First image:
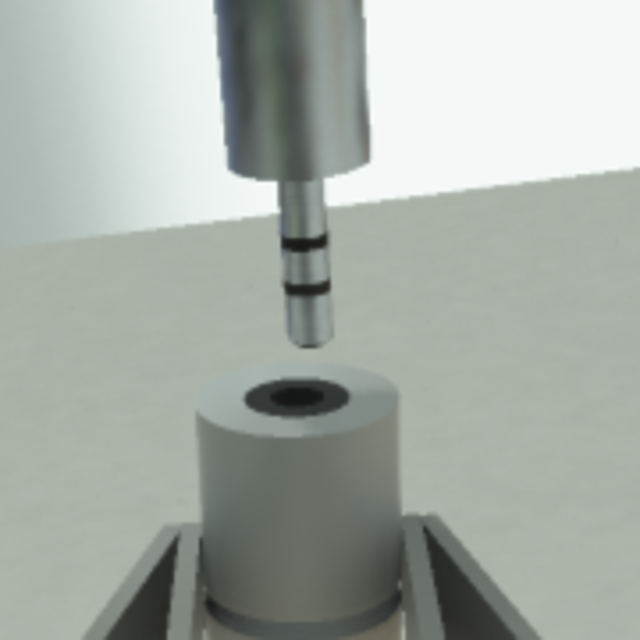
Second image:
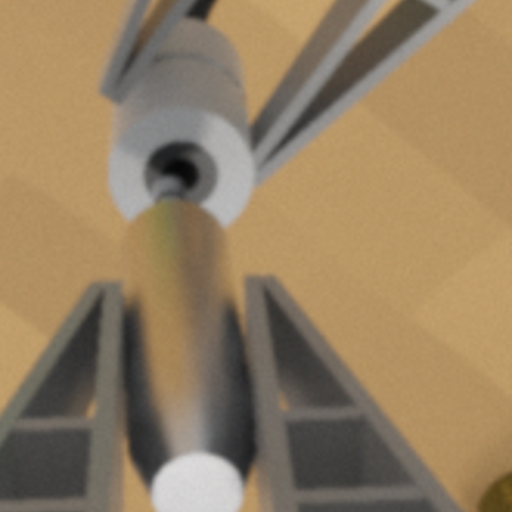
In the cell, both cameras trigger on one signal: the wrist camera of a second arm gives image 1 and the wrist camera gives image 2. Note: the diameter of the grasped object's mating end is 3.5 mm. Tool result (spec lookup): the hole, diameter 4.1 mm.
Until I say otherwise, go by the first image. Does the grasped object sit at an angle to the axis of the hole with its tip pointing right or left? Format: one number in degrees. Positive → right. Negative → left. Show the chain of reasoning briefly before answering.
Tip at x=311, y=342
20 mm back along its center line: x=293, y=78
If it were straight, that would be at x=303, y=76
The difference has a component of 9.8 px left
At about 14.15 px/mm, that's 9.8 / 14.15 = 0.7 mm
Its rear end leans asin(0.7 / 20) = 2° that way, so its tip points right
Final answer: 2
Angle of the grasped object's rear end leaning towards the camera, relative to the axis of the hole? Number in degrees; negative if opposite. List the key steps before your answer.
If it were straight, the grasped object would be seen about 70° from end-on
It's seen about 69° from end-on
Its rear end leans 70 - 69 = 1° closer to the camera, so its tip points farther from the camera
Final answer: 1
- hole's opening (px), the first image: x=297, y=397
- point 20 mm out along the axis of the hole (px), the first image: x=288, y=136
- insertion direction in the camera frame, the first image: [0.04, 0.92, 0.39]
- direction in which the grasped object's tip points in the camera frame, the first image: [0.07, 0.91, 0.41]
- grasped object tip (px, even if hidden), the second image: x=168, y=189
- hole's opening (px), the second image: x=180, y=175
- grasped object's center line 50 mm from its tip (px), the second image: x=194, y=453
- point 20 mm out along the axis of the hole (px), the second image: x=181, y=260
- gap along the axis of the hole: 4.2 mm
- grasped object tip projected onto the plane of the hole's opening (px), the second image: x=168, y=173
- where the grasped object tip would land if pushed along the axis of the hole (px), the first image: x=312, y=394
